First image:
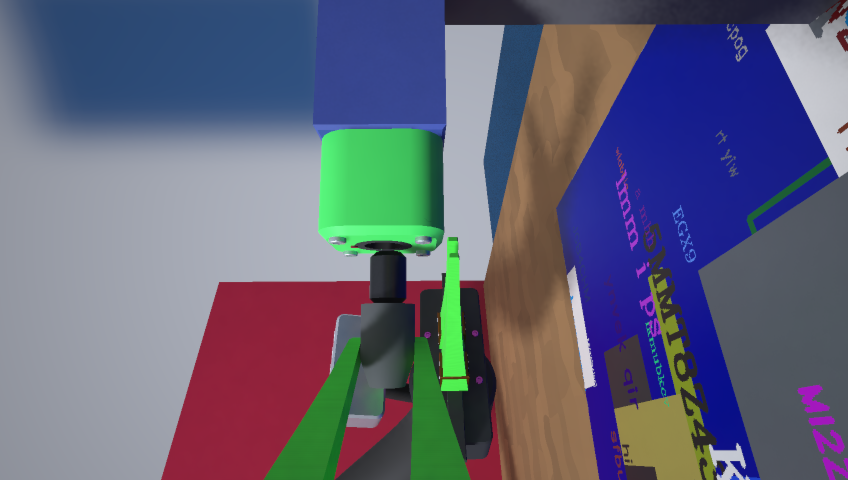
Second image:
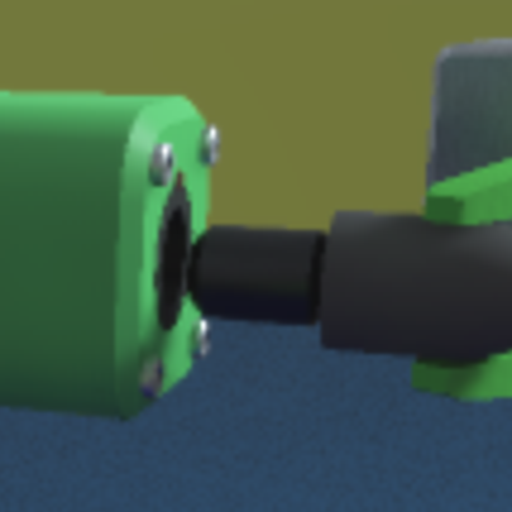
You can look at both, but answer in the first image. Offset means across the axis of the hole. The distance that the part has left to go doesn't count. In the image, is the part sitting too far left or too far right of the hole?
Right
